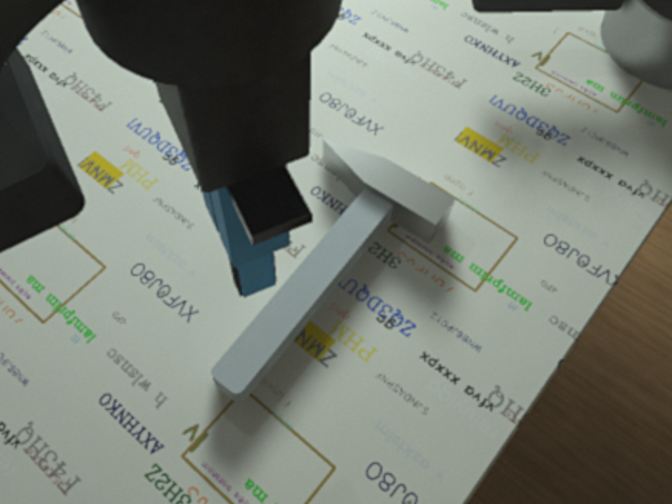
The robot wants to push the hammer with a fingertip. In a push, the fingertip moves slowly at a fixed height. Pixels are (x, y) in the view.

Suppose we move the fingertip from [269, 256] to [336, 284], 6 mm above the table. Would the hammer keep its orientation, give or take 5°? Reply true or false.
false
